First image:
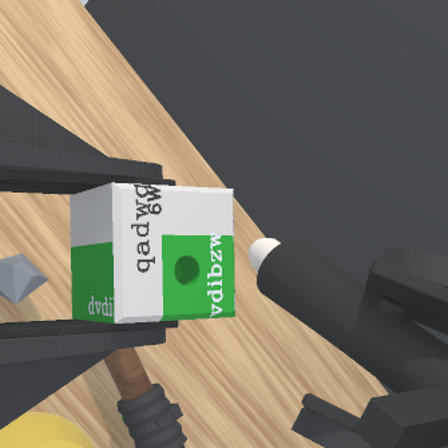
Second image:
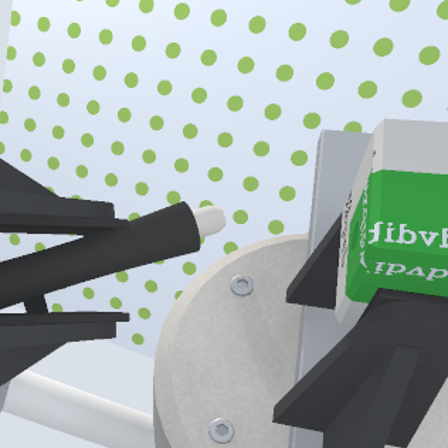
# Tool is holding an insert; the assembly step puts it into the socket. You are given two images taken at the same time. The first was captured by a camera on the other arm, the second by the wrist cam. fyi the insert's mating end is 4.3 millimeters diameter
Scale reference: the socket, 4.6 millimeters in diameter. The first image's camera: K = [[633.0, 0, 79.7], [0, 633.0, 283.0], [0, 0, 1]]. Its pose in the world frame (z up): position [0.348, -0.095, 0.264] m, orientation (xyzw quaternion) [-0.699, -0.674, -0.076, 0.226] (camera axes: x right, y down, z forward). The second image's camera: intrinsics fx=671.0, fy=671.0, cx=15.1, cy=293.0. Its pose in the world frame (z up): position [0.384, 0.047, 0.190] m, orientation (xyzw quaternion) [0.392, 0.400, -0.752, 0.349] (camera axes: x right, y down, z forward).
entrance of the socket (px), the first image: (187, 270)
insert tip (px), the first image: (258, 249)
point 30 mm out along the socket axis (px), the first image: (346, 265)
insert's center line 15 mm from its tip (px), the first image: (346, 314)
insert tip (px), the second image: (221, 216)
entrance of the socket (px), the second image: (354, 237)
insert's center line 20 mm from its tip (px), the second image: (93, 256)
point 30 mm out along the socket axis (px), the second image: (137, 214)
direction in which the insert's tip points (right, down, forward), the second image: [0.95, -0.30, -0.02]
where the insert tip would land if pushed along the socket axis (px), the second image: (353, 230)
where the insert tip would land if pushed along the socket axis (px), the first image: (177, 255)
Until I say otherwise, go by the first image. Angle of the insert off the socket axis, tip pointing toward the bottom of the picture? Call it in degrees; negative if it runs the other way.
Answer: -30
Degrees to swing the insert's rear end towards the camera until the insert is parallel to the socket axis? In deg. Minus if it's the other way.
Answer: 1
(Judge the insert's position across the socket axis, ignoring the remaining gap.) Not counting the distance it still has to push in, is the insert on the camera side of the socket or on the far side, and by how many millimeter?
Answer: On the camera side, 1.5 mm.
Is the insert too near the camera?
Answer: Yes
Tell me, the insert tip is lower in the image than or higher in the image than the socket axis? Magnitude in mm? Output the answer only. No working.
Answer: 2.4 mm higher
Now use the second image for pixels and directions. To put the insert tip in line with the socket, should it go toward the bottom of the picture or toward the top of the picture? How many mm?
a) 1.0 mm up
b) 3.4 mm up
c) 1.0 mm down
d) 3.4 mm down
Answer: c
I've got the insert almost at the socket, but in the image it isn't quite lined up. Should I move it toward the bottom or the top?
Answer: bottom
